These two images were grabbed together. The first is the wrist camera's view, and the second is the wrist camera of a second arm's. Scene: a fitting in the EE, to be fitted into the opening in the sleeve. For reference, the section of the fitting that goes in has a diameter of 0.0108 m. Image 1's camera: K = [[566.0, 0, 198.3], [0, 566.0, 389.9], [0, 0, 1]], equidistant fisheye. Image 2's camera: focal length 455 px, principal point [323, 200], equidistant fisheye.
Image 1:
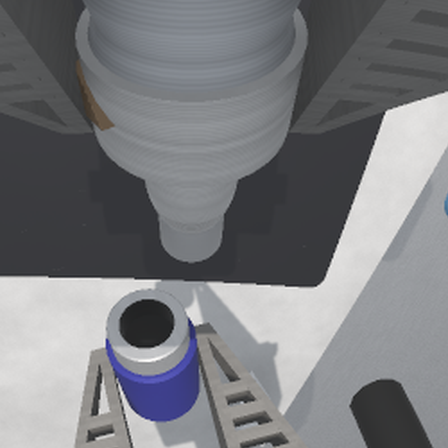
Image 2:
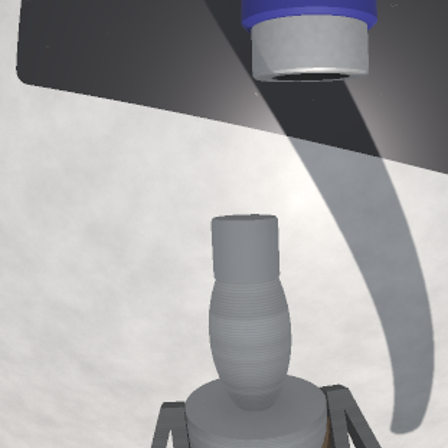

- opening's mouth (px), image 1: [146, 323]
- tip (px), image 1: [191, 236]
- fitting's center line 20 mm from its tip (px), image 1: [191, 169]
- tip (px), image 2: [244, 217]
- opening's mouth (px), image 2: [310, 77]
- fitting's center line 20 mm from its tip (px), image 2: [250, 335]
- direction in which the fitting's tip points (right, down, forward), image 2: [-0.02, -1.00, -0.06]
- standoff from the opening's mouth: 21.5 mm
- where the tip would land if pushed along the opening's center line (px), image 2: [238, 82]
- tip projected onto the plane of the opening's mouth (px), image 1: [195, 297]

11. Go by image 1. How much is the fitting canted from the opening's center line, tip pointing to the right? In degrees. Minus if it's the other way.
-1

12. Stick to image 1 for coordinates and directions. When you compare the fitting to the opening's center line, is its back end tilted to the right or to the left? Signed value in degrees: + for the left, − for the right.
-1

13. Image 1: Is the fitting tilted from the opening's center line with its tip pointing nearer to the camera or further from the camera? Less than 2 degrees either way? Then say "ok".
further

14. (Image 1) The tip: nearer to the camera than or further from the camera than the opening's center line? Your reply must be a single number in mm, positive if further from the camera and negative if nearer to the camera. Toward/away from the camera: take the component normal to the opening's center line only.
4.4

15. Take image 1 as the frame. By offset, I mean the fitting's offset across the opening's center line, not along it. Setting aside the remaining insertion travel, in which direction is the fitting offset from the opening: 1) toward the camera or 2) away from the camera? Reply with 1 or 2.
2

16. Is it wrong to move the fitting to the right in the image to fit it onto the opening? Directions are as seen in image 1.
Yes

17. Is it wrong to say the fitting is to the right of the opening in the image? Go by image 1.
No

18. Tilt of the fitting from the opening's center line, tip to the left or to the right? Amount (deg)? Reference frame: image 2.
1 degree right

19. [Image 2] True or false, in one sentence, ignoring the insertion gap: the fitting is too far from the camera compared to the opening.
True, it is too far from the camera.

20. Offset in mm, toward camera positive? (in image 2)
-4.0 mm
